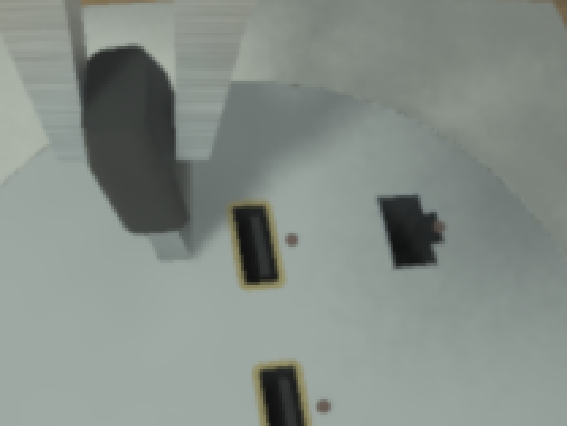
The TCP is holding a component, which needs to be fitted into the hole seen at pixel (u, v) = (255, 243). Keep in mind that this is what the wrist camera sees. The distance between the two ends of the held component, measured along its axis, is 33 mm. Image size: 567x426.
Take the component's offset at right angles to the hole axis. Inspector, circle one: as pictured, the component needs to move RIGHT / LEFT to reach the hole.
Right
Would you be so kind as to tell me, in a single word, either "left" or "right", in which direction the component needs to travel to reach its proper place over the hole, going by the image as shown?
right
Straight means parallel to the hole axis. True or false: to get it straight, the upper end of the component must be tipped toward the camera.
False
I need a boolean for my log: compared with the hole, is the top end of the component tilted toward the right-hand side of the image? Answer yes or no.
no
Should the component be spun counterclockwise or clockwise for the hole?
Counterclockwise
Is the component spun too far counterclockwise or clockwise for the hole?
Clockwise
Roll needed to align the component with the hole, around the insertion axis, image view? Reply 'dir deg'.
ccw 7
